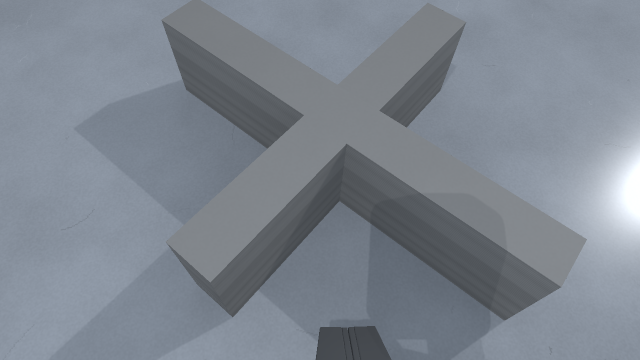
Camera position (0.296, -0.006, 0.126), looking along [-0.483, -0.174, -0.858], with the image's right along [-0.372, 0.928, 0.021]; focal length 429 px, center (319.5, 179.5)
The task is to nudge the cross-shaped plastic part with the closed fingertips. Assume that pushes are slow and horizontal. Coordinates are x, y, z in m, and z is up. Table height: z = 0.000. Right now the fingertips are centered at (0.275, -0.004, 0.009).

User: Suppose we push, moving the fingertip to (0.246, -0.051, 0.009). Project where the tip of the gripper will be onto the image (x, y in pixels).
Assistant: (238, 197)

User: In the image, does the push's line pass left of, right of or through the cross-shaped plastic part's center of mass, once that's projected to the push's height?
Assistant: Left of it

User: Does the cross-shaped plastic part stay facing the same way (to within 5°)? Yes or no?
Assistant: No

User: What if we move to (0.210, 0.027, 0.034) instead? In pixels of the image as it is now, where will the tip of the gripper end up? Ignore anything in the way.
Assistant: (548, 142)
